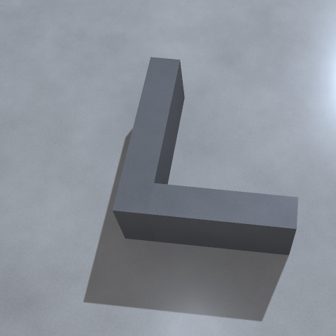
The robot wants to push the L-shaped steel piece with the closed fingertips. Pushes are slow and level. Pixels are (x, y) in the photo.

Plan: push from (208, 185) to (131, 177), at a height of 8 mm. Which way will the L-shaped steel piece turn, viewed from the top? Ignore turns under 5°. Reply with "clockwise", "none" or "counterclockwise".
none
